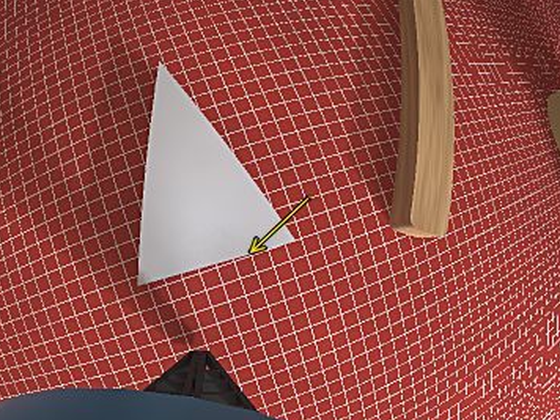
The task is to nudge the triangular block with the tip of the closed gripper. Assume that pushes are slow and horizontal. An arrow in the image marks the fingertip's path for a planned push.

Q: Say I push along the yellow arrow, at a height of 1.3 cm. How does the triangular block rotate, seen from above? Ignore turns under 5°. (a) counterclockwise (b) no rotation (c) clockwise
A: c
